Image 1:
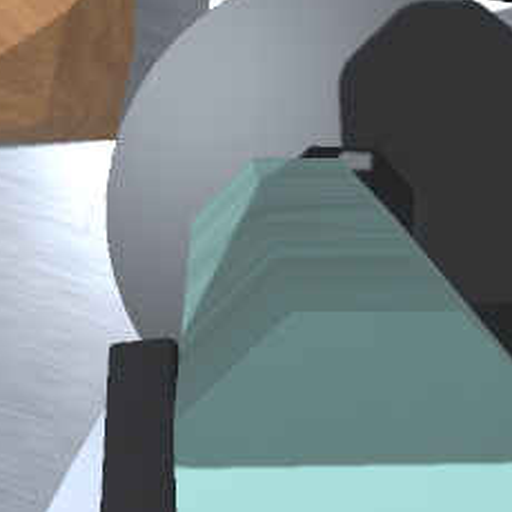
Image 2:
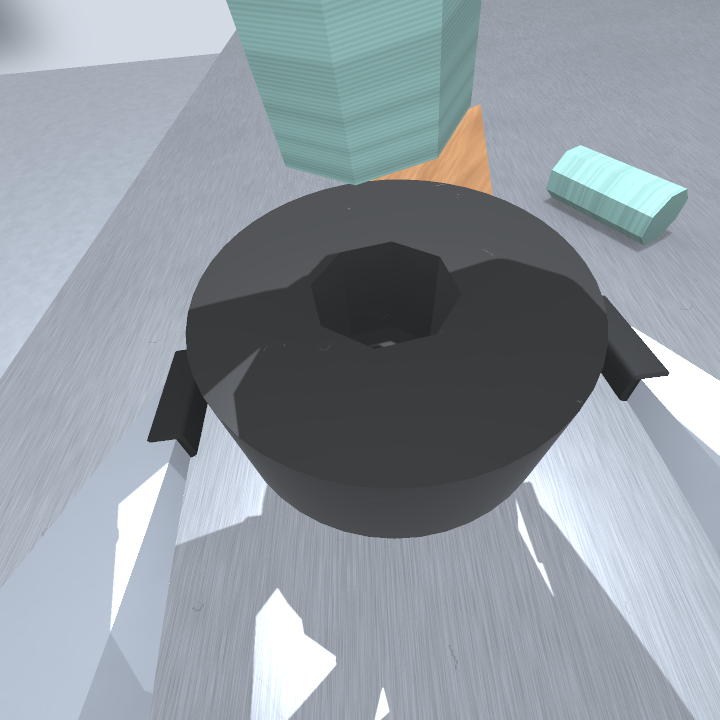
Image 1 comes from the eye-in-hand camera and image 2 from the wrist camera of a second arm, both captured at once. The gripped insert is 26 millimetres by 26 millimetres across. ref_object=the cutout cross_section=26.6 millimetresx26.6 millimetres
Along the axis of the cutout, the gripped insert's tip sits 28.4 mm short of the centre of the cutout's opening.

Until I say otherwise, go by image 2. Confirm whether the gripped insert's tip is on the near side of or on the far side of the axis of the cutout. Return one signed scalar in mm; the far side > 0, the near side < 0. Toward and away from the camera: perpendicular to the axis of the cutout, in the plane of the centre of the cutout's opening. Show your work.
Tip at [366, 113], cutout at [384, 289]
Gap along the axis ≈ 28.4 mm
Pushed straight in, it lands at [373, 270]
Its miss has a component of 19.2 px to the far side
Scale that way ≈ 3.55 px/mm
Offset = 19.2 / 3.55 = 5.4 mm
Answer: 5.4

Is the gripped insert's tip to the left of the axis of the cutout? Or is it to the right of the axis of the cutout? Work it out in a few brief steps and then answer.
Tip at [366, 113], cutout at [384, 289]
Gap along the axis ≈ 28.4 mm
Pushed straight in, it lands at [373, 270]
Its miss has a component of 9.9 px left
Scale that way ≈ 5.18 px/mm
Offset = 9.9 / 5.18 = 1.9 mm
Answer: Left

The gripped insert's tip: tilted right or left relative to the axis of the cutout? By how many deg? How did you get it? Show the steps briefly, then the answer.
Tip at [366, 113]
10 mm back along its center line: [355, 29]
If it were straight, that would be at [362, 22]
The difference has a component of 7.1 px left
At about 8.45 px/mm, that's 7.1 / 8.45 = 0.8 mm
Its rear end leans asin(0.8 / 10) = 5° that way, so its tip points right
Answer: 5 degrees right

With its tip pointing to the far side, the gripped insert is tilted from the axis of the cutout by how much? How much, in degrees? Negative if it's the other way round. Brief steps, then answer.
If it were straight, the gripped insert would be seen about 68° from end-on
It's seen about 58° from end-on
Its rear end leans 68 - 58 = 10° to the near side, so its tip points to the far side
Answer: 10
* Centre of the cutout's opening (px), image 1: [340, 233]
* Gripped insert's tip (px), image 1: [293, 260]
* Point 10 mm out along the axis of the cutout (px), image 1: [339, 241]
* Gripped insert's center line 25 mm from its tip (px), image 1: [314, 325]
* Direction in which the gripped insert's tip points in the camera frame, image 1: [-0.06, -0.42, 0.91]
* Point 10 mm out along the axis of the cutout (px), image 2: [383, 245]
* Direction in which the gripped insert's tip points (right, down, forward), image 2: [0.14, 0.44, 0.89]
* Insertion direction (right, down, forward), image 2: [0.06, 0.59, 0.80]
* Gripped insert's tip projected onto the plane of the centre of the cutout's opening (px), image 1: [304, 235]
